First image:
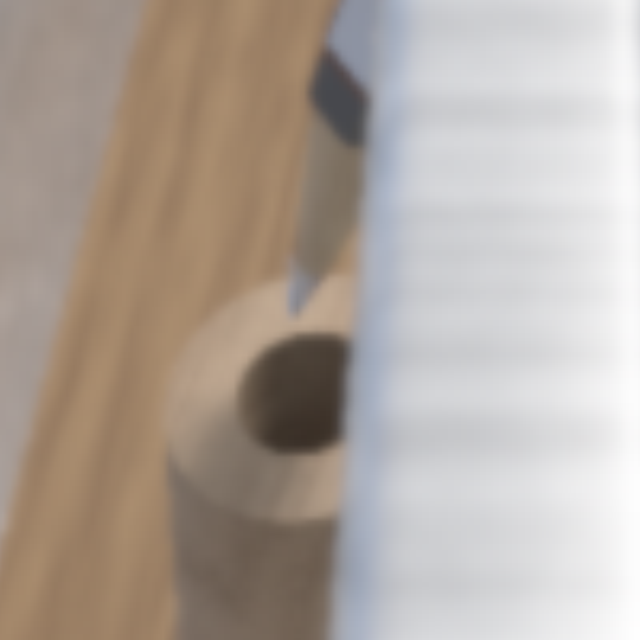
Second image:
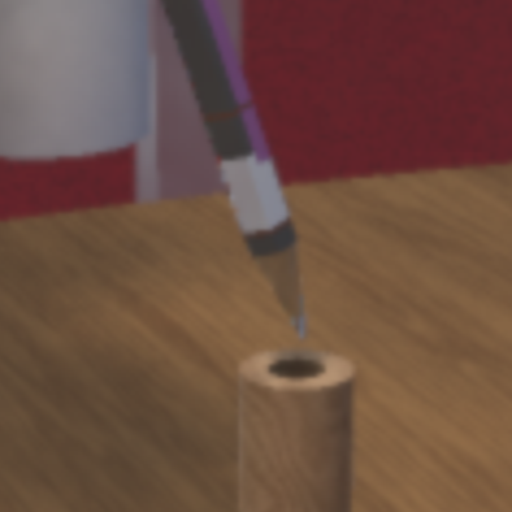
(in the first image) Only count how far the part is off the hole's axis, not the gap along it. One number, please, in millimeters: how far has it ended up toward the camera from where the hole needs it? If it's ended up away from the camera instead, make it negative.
-1.0 mm
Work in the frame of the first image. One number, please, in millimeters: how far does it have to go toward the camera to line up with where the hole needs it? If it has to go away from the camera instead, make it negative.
+1.0 mm
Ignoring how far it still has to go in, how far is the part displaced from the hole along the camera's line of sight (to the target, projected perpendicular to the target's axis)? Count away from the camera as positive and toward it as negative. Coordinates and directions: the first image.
+1.0 mm
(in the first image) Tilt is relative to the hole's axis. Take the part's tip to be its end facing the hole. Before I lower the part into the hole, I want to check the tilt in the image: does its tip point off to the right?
No
